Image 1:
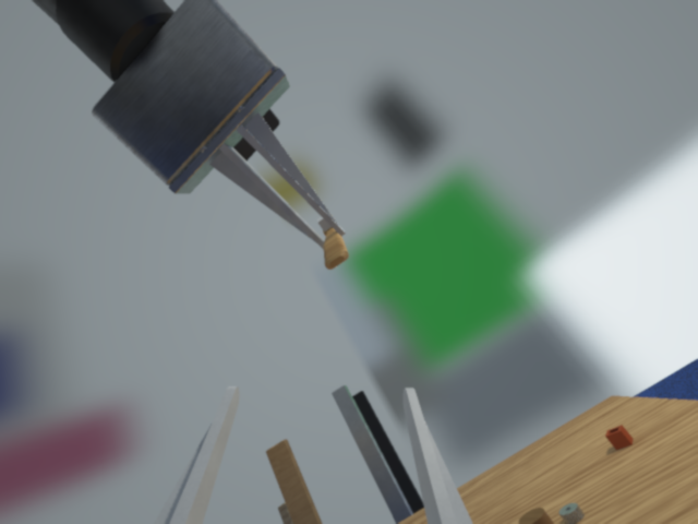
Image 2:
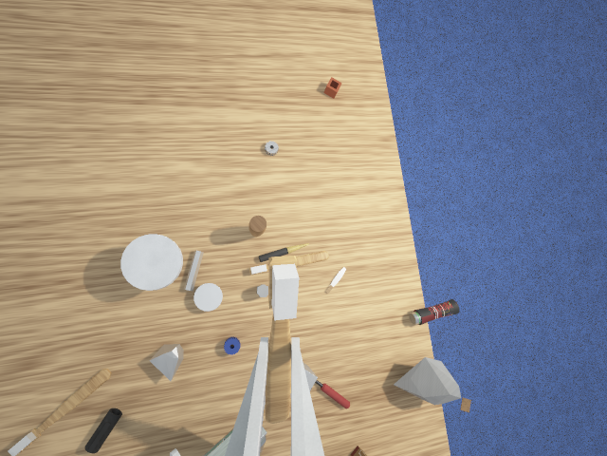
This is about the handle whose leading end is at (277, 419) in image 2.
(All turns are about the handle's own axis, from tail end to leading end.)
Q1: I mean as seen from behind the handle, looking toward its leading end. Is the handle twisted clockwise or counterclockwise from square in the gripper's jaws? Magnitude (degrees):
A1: 10.1° counterclockwise

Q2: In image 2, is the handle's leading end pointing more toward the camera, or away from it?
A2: Away
